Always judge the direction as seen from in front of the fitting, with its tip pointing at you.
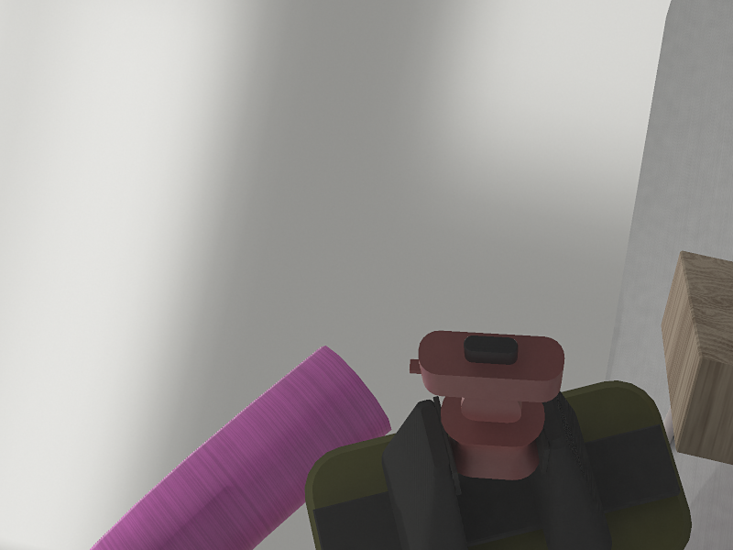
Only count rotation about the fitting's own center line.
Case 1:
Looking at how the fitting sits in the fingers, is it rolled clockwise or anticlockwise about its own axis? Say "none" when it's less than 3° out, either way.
Clockwise
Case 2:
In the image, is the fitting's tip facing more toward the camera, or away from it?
Toward
